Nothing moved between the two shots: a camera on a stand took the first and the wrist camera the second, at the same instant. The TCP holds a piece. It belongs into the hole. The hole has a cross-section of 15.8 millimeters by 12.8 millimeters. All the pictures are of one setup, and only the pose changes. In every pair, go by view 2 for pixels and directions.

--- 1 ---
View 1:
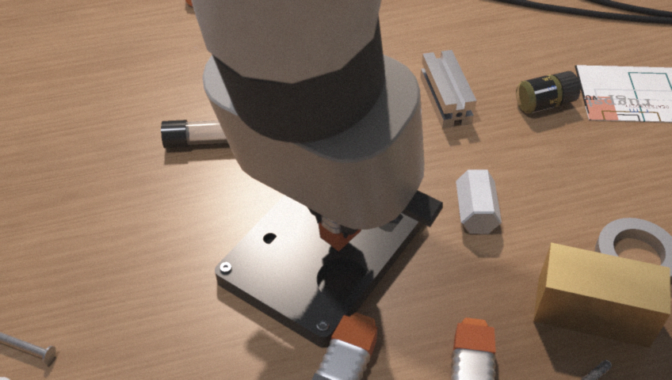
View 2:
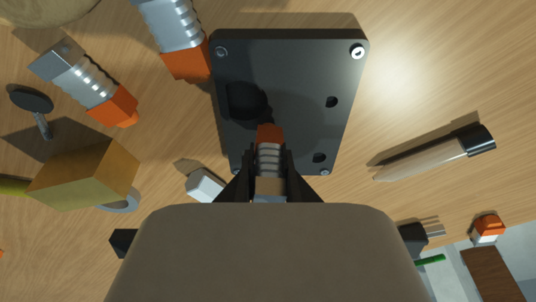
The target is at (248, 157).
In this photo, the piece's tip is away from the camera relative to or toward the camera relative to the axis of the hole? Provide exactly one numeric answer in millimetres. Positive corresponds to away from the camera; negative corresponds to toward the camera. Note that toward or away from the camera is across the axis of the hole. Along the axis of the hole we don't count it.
-29.8
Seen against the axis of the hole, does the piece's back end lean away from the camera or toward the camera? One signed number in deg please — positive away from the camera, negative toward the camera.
0

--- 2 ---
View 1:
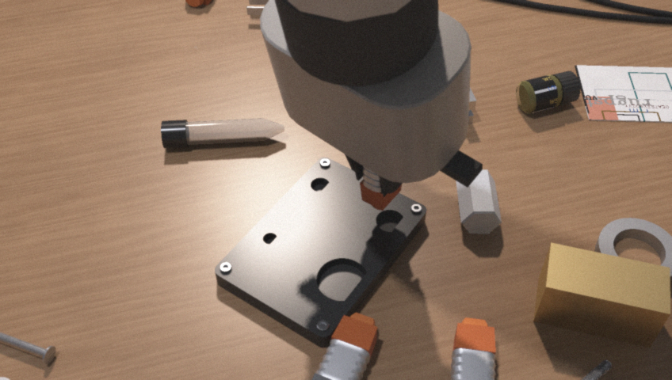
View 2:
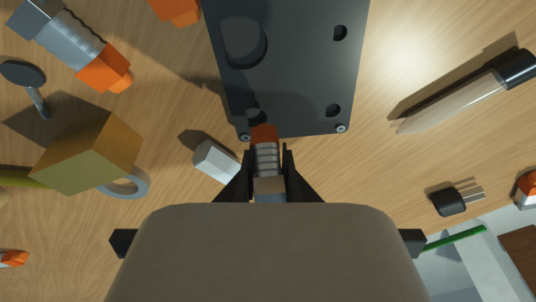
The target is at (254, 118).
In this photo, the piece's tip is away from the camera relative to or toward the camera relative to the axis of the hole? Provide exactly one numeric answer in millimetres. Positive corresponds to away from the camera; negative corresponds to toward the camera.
-1.2
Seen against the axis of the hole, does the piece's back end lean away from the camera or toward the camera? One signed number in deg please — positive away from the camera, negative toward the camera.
-1

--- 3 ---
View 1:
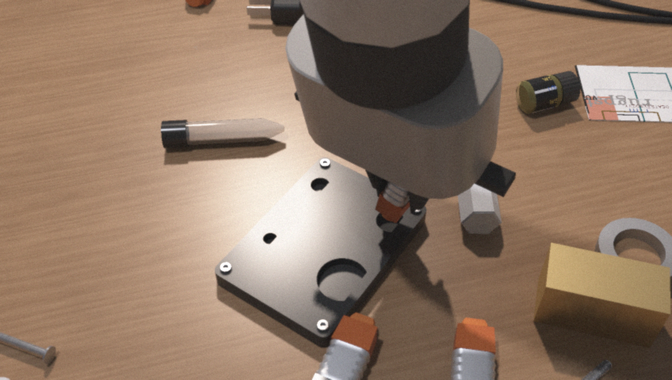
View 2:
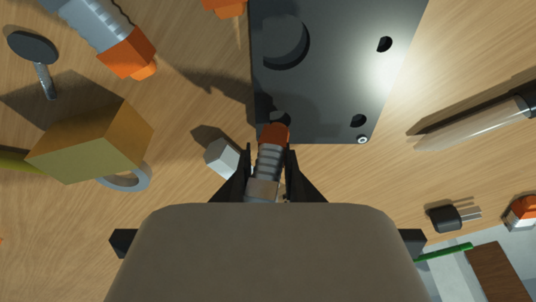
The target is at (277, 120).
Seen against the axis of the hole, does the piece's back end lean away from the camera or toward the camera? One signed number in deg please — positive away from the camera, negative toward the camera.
+3

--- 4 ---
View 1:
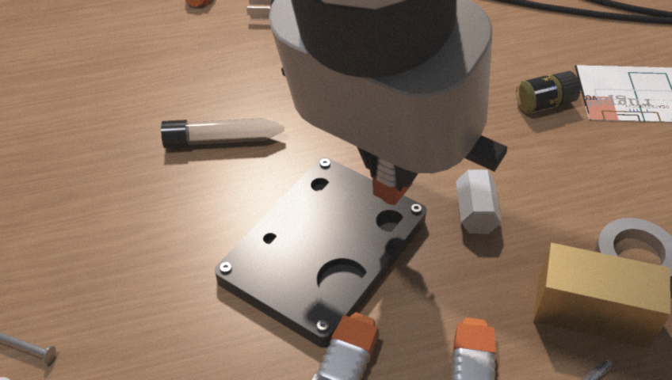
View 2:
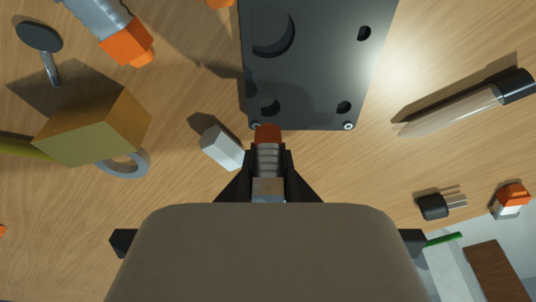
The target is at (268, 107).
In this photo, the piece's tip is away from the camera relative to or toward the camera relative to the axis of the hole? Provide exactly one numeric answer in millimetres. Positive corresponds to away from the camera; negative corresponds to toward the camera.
0.0
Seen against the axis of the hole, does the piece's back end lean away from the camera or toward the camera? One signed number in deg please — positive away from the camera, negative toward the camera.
0
